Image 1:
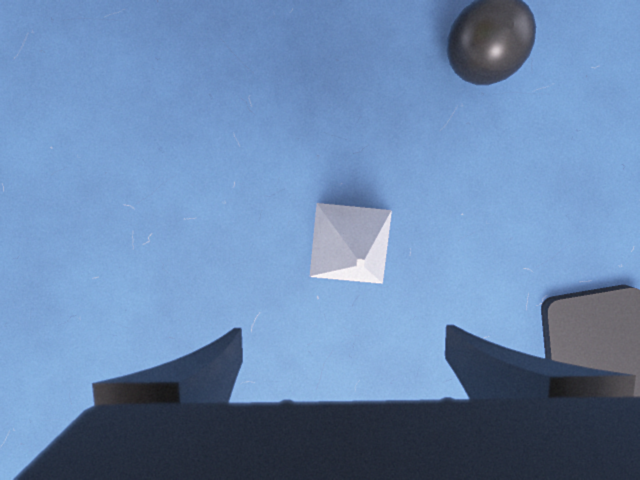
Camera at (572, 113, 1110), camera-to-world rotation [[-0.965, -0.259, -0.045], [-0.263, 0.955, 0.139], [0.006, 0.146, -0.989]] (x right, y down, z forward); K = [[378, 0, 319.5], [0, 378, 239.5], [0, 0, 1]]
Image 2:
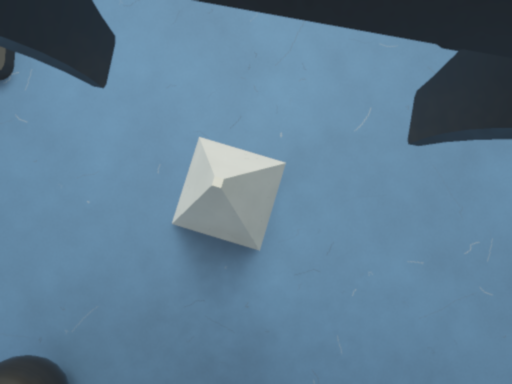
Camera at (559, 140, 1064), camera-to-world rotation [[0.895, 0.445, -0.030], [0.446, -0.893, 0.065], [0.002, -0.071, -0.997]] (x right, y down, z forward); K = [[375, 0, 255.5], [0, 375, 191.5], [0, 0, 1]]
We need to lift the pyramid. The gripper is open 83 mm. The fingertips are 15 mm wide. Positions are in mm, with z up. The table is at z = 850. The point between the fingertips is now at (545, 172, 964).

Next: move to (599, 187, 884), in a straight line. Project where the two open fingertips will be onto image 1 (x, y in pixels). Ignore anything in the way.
(177, 291) and (311, 289)

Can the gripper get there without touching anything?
Yes
